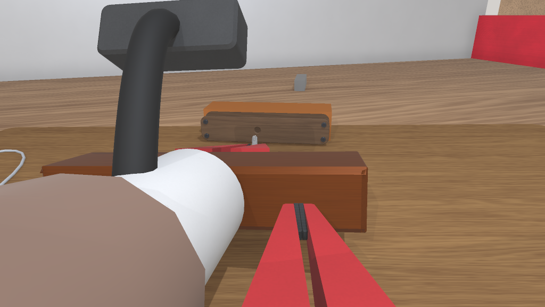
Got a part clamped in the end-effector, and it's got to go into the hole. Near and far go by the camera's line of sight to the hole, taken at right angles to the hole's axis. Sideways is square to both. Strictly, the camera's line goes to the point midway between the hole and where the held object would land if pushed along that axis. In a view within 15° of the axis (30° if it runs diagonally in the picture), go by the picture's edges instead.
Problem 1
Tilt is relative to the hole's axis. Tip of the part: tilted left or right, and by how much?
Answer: Left by 10°
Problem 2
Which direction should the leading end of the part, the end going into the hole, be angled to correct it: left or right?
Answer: right
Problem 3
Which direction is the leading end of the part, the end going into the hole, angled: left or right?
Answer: left
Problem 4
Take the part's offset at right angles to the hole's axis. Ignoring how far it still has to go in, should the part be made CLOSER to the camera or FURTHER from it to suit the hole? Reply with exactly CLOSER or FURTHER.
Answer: CLOSER
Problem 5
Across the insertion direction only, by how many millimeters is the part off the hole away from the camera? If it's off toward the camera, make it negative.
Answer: +2.2 mm
